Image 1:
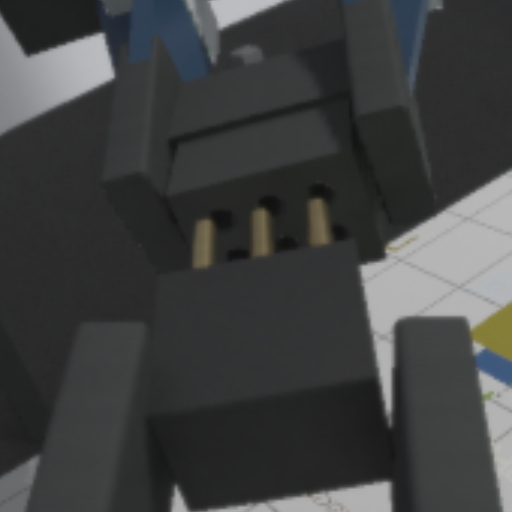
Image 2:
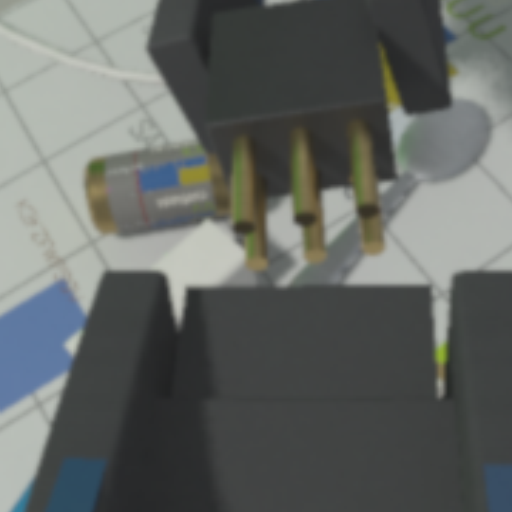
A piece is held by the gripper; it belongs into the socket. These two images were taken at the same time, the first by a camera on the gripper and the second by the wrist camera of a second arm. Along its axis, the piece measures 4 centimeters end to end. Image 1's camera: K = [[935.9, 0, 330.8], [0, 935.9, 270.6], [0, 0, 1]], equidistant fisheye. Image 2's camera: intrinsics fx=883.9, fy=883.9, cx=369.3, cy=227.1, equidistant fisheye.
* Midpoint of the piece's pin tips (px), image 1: (266, 241)
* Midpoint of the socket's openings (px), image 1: (278, 228)
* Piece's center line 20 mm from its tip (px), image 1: (271, 331)
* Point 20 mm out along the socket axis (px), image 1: (274, 312)
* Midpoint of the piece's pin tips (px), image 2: (310, 238)
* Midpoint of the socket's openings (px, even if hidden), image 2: (312, 333)
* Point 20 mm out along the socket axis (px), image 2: (316, 213)
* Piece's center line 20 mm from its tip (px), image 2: (304, 129)
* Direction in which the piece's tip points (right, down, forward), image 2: [0.08, 0.78, -0.62]
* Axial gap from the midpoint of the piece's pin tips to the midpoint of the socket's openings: 11 mm
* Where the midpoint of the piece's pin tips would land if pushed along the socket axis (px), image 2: (307, 308)
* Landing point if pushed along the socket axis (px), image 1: (269, 198)
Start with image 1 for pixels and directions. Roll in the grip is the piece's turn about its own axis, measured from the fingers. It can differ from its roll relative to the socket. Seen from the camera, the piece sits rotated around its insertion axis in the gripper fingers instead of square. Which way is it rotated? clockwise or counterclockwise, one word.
counterclockwise
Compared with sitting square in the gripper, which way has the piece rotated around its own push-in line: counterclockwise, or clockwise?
It has rotated counterclockwise, by 8 degrees.
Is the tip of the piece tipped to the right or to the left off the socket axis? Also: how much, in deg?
4 degrees left
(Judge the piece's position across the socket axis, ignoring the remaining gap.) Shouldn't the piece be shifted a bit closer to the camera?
No
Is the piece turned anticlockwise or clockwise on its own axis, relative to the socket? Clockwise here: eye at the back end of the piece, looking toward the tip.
Clockwise
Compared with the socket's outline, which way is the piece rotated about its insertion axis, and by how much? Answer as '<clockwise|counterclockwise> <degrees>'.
clockwise 6
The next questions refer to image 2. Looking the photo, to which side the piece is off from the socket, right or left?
Left
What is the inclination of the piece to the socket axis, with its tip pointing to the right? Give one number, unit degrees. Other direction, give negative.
4
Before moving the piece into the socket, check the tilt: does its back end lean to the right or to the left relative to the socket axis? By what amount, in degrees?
4 degrees left
